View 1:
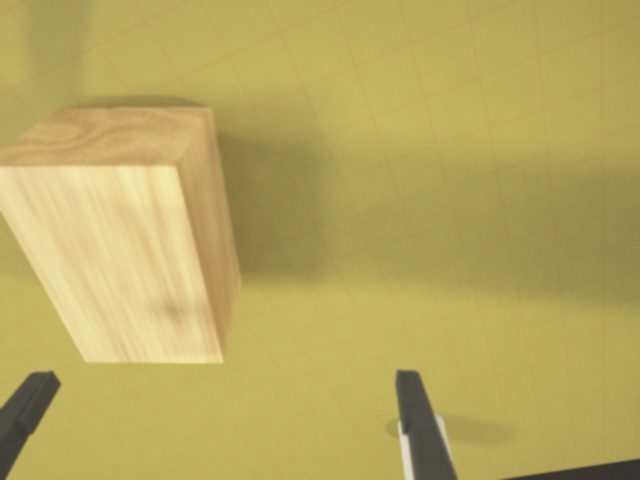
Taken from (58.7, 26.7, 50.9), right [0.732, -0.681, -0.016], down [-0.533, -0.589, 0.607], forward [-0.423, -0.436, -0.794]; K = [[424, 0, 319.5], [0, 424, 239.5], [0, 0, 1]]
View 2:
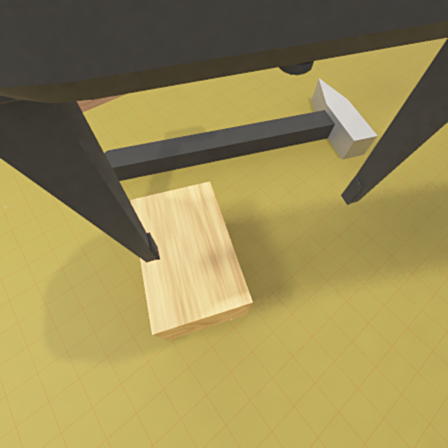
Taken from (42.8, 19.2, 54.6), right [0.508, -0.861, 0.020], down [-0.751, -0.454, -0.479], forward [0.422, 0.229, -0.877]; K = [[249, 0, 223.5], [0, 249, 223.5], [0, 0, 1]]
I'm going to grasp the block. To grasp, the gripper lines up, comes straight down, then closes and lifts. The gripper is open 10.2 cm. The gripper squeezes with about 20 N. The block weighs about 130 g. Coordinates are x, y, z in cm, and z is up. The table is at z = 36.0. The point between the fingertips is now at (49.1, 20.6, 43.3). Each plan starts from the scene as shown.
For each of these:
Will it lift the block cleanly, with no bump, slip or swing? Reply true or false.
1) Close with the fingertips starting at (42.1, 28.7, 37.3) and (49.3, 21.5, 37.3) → true
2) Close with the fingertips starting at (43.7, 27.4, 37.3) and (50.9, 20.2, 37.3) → true
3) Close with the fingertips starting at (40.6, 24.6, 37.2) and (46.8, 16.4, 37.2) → false
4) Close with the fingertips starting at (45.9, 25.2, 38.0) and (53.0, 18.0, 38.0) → false
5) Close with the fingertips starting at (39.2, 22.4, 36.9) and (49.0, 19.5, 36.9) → false
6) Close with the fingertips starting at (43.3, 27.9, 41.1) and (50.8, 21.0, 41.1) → false
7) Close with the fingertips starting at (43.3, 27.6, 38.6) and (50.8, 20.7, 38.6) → true
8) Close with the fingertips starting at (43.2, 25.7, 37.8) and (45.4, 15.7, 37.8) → false
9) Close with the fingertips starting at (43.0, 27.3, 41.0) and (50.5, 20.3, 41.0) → false
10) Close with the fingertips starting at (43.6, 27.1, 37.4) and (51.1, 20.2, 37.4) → true
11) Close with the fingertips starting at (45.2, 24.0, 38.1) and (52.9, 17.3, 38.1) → false
